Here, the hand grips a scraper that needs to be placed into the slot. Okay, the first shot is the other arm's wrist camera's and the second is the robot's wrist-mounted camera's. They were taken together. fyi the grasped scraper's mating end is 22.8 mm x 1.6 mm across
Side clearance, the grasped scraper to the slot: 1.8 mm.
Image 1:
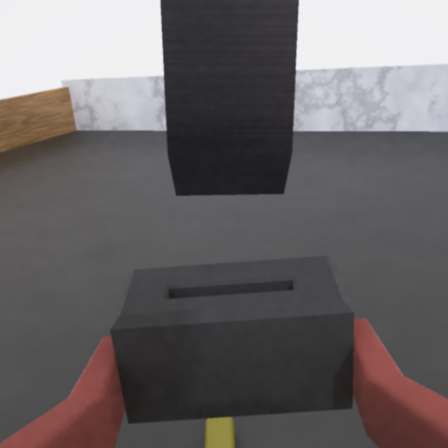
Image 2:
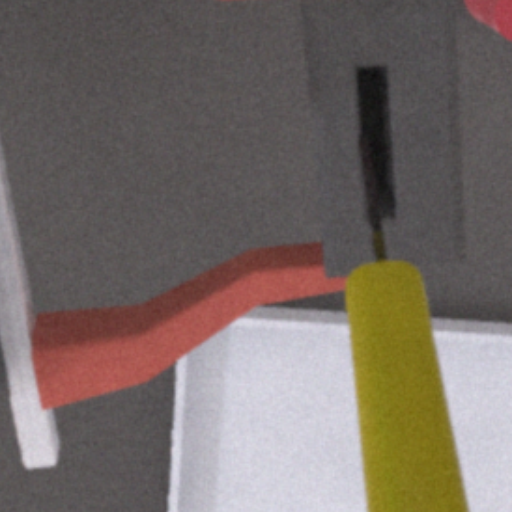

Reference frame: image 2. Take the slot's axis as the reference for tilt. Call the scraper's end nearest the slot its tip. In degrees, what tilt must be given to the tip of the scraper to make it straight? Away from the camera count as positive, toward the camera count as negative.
+4°
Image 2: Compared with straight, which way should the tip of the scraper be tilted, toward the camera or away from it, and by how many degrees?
Away from the camera, 4°
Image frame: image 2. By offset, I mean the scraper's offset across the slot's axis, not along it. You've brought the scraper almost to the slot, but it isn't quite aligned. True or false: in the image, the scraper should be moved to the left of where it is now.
False
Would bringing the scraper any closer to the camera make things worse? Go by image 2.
No
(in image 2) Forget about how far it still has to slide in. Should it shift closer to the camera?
Yes
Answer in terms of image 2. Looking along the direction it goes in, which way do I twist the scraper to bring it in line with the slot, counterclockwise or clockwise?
Twist it 3° clockwise.
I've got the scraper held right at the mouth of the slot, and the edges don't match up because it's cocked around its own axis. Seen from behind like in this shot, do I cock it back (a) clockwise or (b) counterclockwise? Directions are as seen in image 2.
a
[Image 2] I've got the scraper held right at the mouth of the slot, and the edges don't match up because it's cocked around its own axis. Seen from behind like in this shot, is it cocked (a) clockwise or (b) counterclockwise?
b
